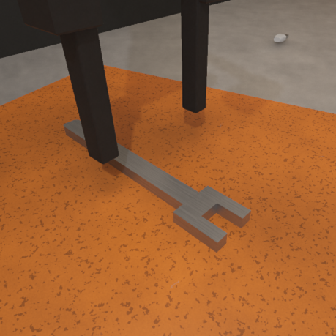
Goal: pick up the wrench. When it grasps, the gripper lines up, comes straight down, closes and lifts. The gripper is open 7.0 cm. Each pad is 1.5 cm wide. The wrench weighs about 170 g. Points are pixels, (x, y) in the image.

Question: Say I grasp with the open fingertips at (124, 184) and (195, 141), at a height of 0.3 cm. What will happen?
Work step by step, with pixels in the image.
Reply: Way in: clear.
The fingers overlap it by 0.6 cm from their tips.
Width at the pads: 1.3 cm
Once gripped, the pads press on it head-on.
Weight: about 170 g
Center of mass: (143, 172), 0.1 cm horizontally from the middle of where it's gripped
The pads can hold that.
Answer: It's held firmly, and lifts cleanly.
